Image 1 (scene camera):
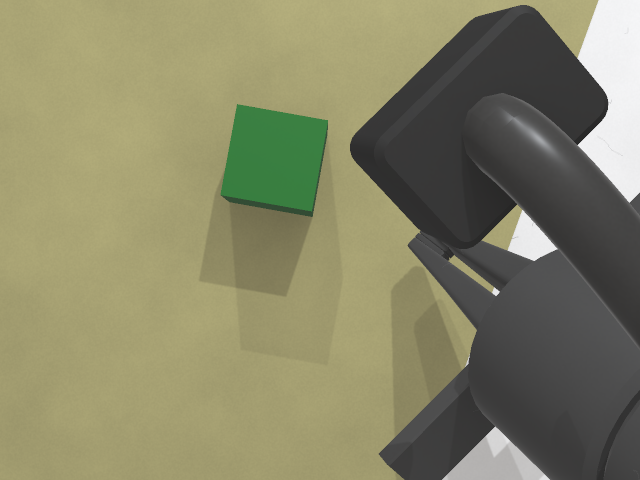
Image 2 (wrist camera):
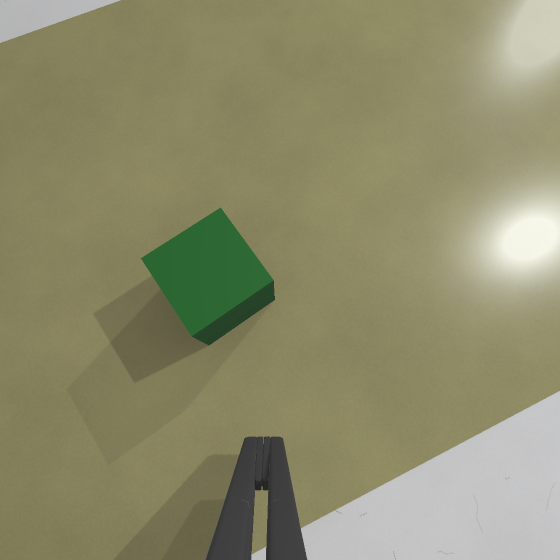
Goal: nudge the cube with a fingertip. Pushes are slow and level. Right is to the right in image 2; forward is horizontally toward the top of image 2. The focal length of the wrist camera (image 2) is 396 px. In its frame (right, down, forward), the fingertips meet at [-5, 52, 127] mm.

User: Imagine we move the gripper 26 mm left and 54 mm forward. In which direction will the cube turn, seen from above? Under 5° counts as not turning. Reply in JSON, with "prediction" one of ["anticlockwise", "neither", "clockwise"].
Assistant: {"prediction": "clockwise"}

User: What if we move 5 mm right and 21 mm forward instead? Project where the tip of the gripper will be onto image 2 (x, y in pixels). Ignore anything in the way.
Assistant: [279, 374]
